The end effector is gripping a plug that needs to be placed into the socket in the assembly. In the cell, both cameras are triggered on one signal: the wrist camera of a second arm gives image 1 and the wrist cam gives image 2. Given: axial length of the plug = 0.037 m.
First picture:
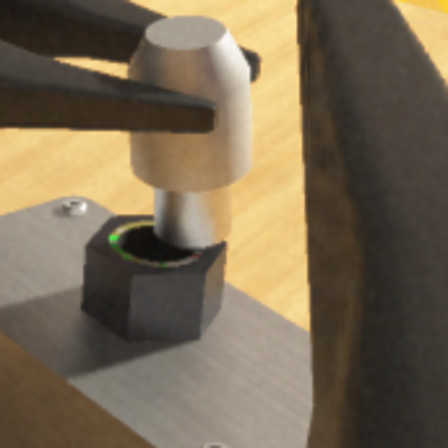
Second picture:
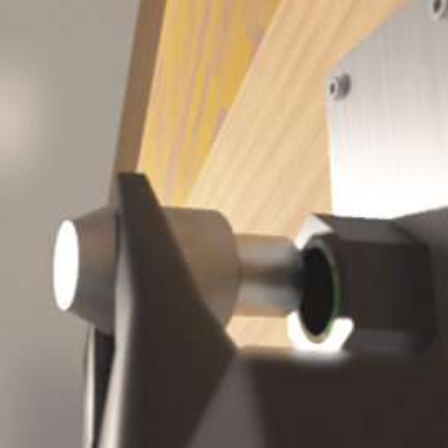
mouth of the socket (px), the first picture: (157, 243)
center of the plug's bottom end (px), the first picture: (194, 237)
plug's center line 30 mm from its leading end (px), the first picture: (187, 72)
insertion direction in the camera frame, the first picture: [-0.06, 0.92, 0.39]
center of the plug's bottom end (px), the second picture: (293, 277)
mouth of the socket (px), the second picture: (314, 291)
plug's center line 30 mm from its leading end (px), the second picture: (110, 267)
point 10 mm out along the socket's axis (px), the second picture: (248, 287)
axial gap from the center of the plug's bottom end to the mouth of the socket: 1 mm
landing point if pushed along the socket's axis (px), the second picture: (298, 277)
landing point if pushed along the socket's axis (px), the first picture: (193, 241)
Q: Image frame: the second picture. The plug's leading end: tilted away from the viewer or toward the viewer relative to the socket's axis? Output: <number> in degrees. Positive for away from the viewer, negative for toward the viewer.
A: +8
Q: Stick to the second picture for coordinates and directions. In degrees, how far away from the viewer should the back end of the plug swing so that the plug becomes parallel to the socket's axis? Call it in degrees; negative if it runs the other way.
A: +8
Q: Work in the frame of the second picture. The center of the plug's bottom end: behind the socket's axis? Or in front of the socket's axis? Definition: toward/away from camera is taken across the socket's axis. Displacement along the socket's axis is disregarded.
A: behind
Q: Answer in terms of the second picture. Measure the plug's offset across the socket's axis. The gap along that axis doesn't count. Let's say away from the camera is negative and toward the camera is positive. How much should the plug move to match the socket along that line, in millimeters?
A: +6 mm
